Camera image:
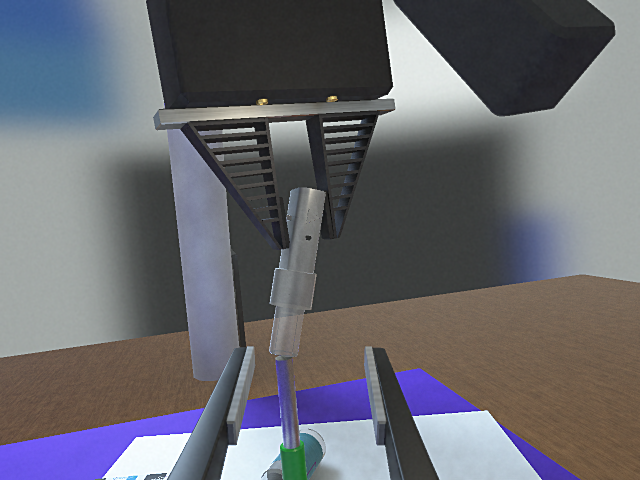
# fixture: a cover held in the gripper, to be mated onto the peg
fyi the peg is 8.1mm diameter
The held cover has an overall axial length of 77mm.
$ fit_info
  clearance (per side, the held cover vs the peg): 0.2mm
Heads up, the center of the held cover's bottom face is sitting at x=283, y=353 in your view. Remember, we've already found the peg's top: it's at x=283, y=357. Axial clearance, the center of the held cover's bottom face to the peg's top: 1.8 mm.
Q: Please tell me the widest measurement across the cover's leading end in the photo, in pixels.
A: 29
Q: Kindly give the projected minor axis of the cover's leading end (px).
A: 6
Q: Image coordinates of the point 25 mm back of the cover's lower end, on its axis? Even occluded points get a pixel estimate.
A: x=291, y=300
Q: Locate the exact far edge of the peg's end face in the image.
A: x=283, y=354
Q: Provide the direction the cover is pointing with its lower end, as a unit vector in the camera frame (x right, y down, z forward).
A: [-0.15, 0.99, -0.05]
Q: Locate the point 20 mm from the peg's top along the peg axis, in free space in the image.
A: x=279, y=315
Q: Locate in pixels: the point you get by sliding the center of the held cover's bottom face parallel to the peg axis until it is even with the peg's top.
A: x=283, y=357
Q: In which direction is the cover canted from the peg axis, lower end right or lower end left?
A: Left
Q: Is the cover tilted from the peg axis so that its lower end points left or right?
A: Left
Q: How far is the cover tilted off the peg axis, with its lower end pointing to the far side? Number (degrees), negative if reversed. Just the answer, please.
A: -6
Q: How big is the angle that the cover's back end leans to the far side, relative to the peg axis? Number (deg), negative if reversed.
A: +6
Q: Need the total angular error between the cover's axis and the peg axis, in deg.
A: 15
